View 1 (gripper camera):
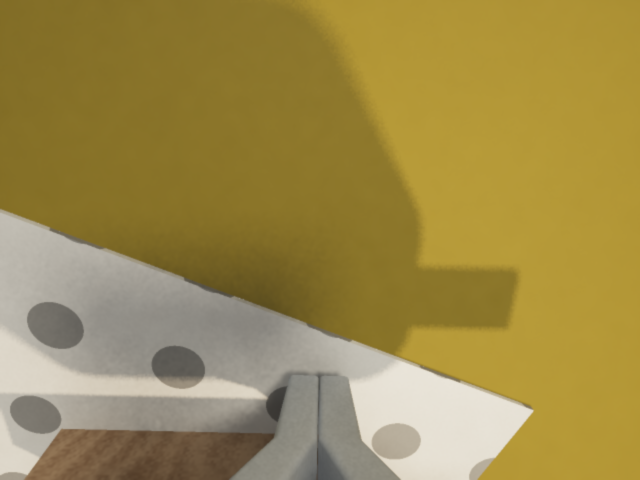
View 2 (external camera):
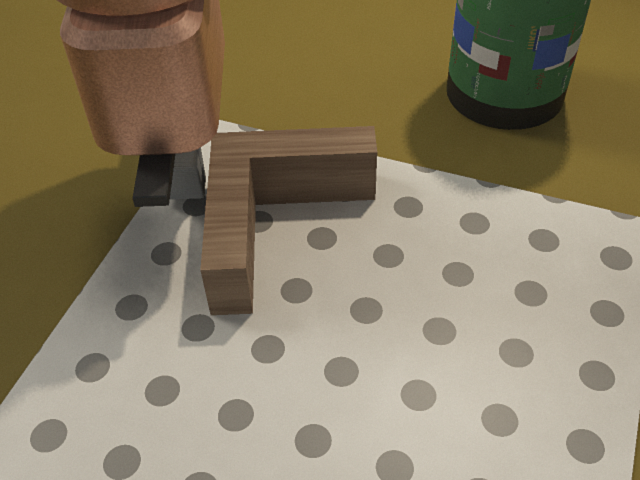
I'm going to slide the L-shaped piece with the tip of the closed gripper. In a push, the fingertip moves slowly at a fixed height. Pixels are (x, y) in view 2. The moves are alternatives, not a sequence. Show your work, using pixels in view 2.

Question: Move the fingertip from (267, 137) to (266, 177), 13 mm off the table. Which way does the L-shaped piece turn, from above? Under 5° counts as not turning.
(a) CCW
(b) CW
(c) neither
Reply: Center of mass: (266, 196)
The line of the push goes through the center of mass.
That leaves almost no lever to turn it.
Answer: c

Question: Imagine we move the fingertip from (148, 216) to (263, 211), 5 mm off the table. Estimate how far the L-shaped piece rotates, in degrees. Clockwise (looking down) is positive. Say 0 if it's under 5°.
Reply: Center of mass: (266, 196)
Looking along the push, its line passes 1 mm left of the center of mass.
That leaves almost no lever to turn it.
Answer: 0

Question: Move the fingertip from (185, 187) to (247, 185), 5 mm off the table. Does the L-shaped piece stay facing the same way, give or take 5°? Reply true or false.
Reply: Center of mass: (266, 196)
Looking along the push, its line passes 19 mm left of the center of mass.
Pushing on the left turns it clockwise.
Answer: false

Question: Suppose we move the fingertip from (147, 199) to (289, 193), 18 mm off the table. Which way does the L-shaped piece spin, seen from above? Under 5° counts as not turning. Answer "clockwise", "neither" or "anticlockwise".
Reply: Center of mass: (266, 196)
The line of the push goes through the center of mass.
That leaves almost no lever to turn it.
Answer: neither

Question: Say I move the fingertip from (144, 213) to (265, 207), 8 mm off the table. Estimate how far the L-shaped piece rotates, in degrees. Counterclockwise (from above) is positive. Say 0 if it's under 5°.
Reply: Center of mass: (266, 196)
Looking along the push, its line passes 1 mm left of the center of mass.
That leaves almost no lever to turn it.
Answer: 0

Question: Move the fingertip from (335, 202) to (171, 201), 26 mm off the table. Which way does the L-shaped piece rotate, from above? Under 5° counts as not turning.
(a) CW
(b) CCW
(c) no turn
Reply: Center of mass: (266, 196)
Looking along the push, its line passes 13 mm left of the center of mass.
Pushing on the left turns it clockwise.
Answer: a
